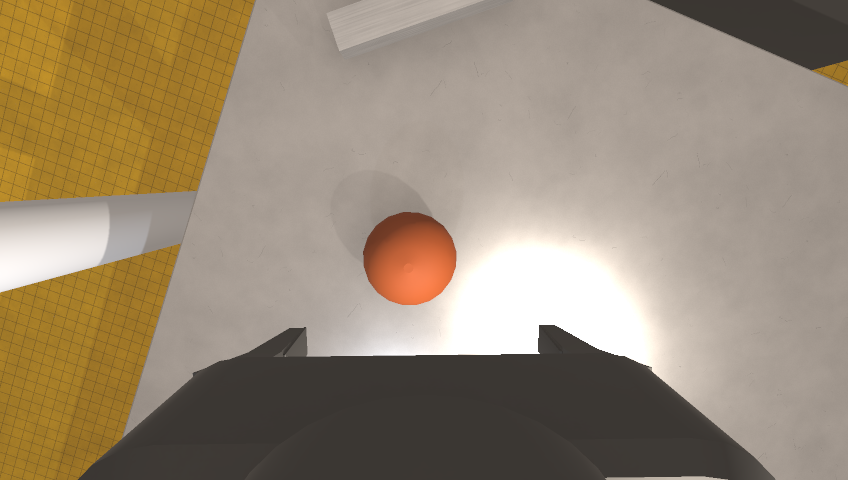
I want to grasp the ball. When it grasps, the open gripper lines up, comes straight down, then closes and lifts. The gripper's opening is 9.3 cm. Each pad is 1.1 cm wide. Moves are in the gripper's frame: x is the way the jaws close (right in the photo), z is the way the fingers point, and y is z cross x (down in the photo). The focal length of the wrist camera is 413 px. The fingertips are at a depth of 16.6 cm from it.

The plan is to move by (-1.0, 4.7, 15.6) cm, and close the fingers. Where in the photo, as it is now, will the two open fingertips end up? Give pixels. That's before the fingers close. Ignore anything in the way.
(350, 320) and (468, 319)

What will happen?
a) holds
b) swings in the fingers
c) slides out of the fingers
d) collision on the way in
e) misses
e

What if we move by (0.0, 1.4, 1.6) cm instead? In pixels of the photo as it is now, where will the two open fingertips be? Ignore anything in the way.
(318, 357) and (527, 354)

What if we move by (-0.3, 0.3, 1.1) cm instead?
(307, 338) and (523, 335)

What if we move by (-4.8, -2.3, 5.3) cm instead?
(240, 259) and (419, 257)

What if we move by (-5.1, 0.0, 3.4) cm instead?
(221, 314) and (413, 312)
